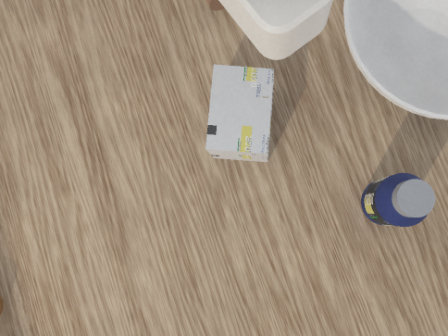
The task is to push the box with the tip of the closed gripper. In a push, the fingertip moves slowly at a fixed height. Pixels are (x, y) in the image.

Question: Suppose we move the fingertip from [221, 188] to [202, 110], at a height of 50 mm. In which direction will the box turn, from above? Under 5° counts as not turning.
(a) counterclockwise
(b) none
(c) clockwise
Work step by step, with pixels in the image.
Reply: In the image, it goes mostly up.
The center of mass is at [242, 116]. Projected to the push's height, it's at [240, 110].
The push's line passes left of the center of mass.
Pushing up, left of the center of mass, turns it clockwise.
Answer: c
